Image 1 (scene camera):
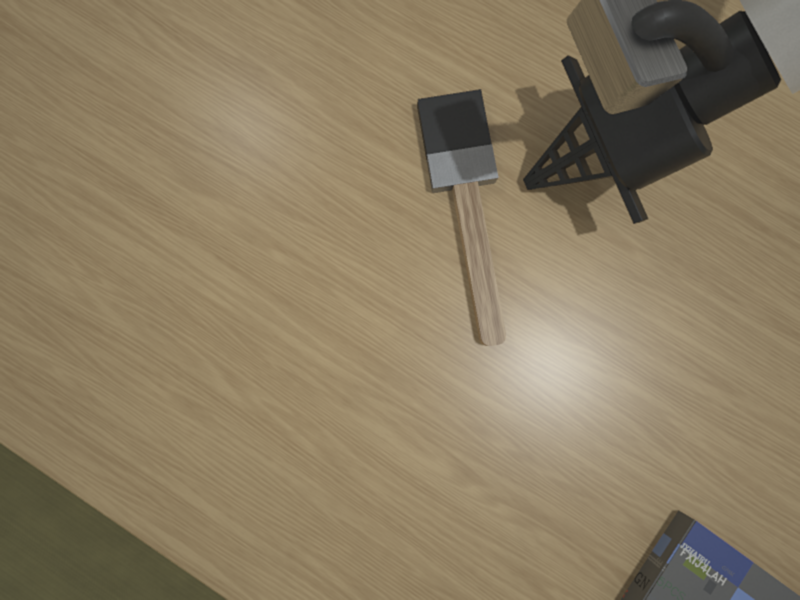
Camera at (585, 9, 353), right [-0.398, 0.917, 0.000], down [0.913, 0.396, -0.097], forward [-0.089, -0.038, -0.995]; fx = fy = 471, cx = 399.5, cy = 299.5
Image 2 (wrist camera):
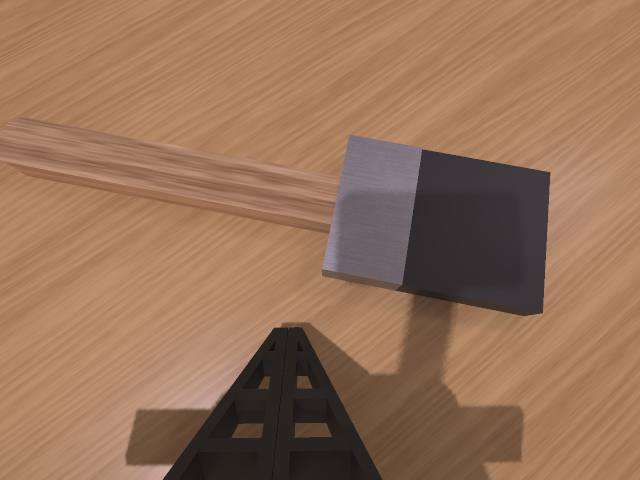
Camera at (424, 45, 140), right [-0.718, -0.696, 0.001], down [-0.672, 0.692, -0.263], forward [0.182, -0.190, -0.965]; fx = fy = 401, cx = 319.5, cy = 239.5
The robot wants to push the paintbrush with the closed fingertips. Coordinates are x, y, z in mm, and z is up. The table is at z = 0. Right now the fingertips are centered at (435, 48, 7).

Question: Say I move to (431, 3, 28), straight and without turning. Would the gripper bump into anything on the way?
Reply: No
